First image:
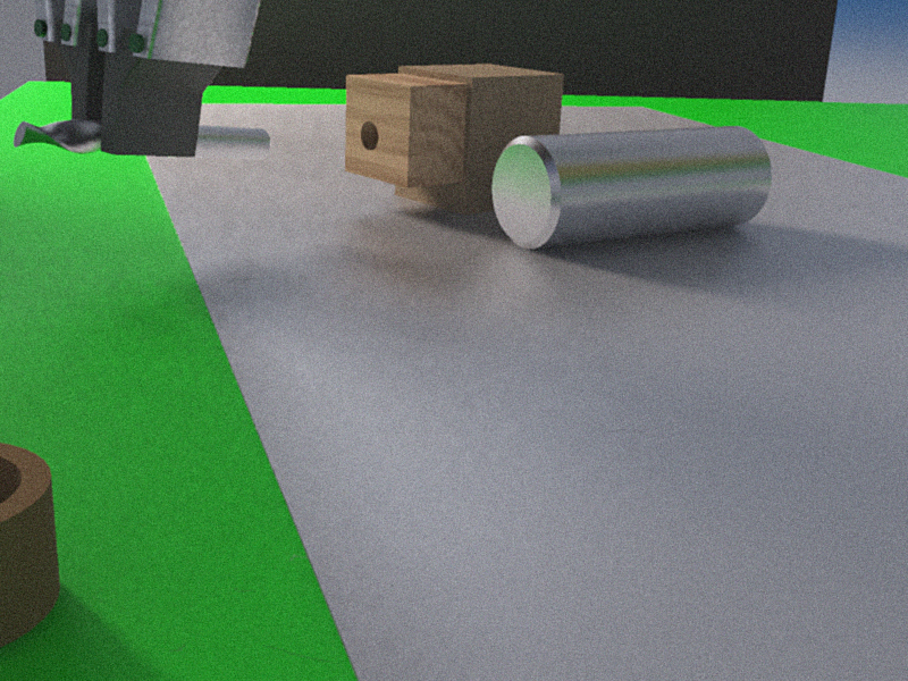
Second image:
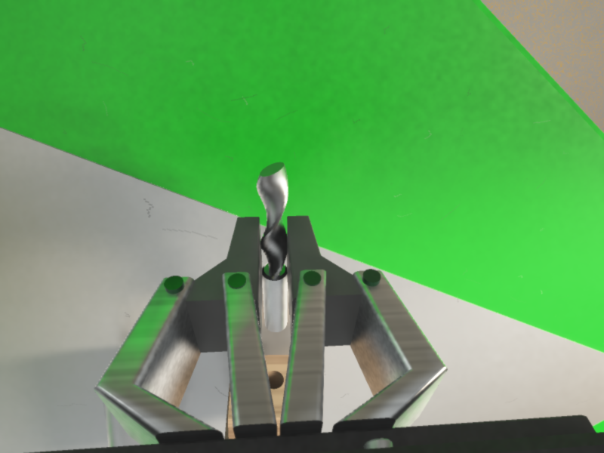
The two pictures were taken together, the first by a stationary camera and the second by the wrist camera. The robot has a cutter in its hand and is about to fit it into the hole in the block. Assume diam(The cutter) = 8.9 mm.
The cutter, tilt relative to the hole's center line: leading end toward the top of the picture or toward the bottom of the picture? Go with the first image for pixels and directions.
down

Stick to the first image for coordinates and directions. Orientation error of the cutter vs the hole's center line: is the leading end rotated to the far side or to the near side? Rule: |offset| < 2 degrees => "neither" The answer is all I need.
far side

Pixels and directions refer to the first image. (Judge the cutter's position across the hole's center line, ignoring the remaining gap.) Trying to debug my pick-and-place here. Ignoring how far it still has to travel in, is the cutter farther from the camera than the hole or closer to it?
Closer

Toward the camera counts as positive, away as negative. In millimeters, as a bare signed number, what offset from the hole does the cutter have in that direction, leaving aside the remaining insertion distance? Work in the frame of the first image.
1

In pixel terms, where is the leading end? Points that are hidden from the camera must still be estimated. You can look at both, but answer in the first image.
(263, 144)

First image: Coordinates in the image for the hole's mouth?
(369, 135)

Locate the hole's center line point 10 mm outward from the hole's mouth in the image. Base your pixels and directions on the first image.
(343, 137)

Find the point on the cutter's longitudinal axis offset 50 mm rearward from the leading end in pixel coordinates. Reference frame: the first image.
(105, 137)

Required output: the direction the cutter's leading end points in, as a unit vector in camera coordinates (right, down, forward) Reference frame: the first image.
[0.69, -0.09, 0.71]

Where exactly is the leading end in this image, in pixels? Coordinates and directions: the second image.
(275, 323)

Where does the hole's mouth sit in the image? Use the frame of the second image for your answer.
(274, 379)

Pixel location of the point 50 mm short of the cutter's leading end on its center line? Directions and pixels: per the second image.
(273, 231)

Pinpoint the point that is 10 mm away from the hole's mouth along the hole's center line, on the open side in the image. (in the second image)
(275, 366)

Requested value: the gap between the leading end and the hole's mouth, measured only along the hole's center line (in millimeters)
39 mm

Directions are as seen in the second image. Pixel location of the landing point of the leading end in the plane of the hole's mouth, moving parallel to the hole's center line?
(271, 380)

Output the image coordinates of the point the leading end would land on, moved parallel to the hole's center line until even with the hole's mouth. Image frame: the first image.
(371, 136)

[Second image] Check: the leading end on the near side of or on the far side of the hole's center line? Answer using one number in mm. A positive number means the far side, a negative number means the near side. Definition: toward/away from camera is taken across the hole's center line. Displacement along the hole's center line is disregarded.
0
